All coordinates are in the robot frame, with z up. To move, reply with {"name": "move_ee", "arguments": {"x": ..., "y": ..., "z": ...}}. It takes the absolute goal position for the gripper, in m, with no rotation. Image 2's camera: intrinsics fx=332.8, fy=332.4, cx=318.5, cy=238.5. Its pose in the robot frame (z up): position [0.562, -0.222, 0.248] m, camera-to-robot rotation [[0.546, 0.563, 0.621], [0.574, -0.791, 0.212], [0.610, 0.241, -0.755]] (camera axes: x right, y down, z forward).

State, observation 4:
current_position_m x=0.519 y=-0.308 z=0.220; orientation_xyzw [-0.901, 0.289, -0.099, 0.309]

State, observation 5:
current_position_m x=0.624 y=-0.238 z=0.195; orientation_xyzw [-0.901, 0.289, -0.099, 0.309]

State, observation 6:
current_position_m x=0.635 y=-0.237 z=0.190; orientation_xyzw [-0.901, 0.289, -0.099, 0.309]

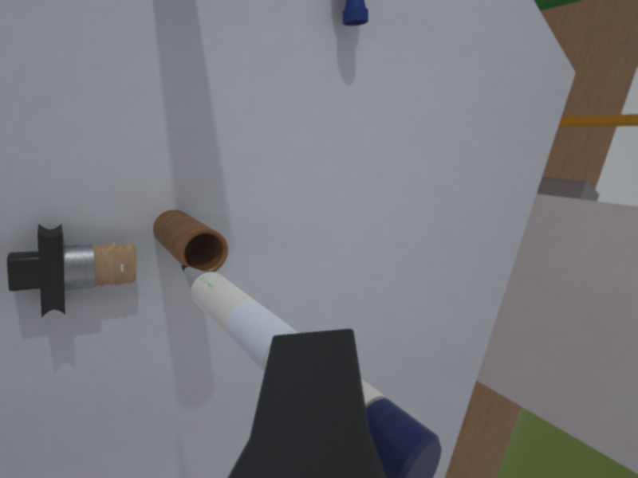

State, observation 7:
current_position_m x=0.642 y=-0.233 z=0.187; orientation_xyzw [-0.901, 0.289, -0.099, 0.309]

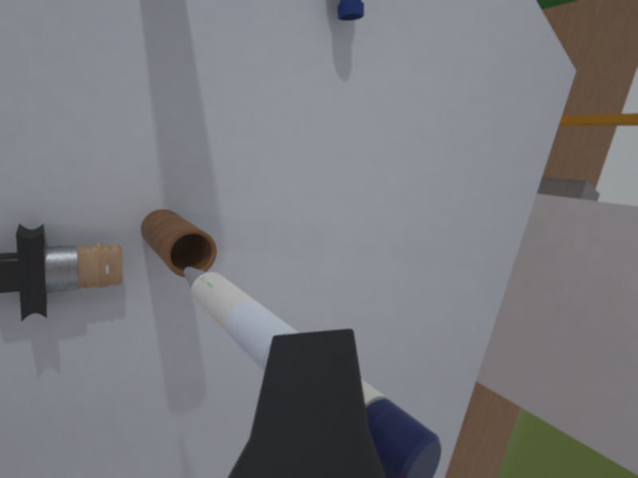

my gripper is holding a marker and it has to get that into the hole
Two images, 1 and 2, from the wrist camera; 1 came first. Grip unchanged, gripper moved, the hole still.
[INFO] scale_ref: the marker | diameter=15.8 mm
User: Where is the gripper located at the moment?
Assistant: x=0.642 y=-0.233 z=0.187
